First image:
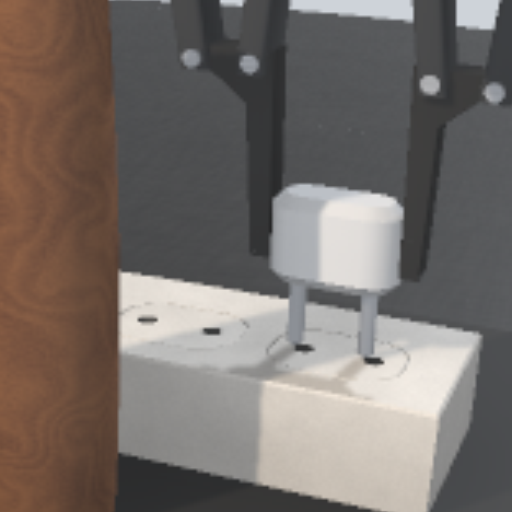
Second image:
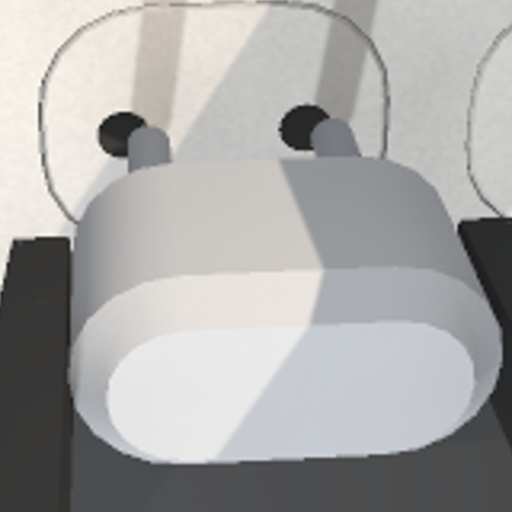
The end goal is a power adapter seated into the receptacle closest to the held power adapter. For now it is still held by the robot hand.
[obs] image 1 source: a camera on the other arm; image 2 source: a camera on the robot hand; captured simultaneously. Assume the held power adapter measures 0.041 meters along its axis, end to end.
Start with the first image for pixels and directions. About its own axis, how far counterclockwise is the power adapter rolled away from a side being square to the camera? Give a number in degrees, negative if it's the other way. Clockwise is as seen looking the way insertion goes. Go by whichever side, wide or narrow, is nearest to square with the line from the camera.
-15
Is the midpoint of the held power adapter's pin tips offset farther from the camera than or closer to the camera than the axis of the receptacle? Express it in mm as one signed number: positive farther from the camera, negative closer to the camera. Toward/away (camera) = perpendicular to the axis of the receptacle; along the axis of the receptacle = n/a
0.9
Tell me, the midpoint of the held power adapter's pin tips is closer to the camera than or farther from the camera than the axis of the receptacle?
farther
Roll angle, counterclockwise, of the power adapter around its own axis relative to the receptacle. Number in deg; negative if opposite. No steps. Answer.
0
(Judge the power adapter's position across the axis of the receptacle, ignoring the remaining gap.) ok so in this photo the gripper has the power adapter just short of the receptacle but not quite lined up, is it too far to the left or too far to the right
too far to the left
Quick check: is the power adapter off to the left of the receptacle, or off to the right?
It's off to the left.
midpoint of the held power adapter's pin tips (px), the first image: x=329, y=348
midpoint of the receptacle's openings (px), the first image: x=338, y=354
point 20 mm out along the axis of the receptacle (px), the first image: x=344, y=281
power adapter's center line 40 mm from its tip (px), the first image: x=340, y=200
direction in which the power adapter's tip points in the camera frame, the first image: [-0.01, 0.89, 0.45]
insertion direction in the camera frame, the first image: [-0.02, 0.90, 0.43]
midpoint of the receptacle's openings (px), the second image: x=214, y=131
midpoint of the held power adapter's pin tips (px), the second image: x=240, y=138
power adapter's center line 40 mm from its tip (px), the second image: x=289, y=381
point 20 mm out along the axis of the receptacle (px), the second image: x=232, y=236
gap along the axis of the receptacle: 1.2 mm
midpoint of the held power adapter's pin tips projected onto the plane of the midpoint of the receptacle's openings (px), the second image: x=239, y=132
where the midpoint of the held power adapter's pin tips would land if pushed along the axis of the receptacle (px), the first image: x=329, y=352
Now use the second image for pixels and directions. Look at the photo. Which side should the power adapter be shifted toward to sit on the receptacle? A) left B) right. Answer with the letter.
A
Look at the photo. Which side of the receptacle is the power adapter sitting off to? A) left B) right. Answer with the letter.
B
